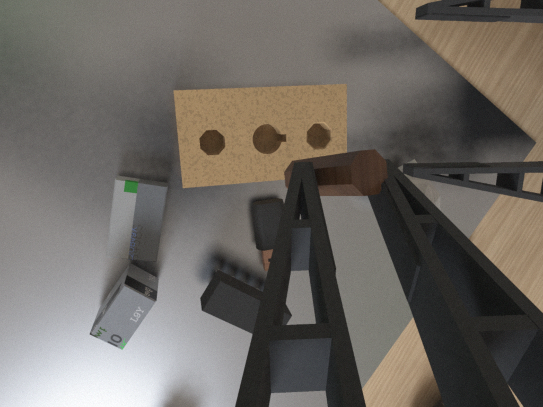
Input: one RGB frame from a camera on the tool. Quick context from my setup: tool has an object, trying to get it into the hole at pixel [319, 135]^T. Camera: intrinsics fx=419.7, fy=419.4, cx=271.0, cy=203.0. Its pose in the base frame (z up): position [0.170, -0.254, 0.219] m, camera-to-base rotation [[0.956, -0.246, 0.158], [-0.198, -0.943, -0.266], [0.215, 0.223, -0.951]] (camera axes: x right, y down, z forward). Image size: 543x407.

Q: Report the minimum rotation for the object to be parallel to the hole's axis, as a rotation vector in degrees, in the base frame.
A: [8, -16, 0]

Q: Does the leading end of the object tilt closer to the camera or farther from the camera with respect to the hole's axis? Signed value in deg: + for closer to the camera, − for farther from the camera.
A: +10

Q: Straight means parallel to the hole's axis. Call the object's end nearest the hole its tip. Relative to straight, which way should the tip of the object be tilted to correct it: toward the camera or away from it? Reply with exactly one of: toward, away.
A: away

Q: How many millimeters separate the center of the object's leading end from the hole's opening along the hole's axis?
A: 72.8 mm

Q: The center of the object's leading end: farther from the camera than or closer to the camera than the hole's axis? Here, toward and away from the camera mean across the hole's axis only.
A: Closer

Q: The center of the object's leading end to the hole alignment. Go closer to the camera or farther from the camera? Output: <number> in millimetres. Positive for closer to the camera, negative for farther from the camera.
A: -26.5

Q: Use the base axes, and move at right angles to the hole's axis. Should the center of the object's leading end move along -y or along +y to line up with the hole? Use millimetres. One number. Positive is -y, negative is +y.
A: +0.4

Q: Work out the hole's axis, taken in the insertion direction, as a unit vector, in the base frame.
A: [0.00, 0.00, -1.00]

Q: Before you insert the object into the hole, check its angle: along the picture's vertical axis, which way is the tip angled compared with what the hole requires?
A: Down

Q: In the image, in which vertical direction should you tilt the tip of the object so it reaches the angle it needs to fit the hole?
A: Up

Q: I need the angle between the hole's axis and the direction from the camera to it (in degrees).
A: 19°

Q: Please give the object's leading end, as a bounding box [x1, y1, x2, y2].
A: [284, 159, 315, 195]

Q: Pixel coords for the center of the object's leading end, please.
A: [300, 177]

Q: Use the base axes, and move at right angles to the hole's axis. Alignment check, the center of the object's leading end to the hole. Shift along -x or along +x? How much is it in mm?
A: +x, 30.7 mm

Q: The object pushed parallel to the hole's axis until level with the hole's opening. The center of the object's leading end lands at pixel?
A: [253, 150]

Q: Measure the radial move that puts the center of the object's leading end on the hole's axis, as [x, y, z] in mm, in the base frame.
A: [30.7, -0.4, 0.0]
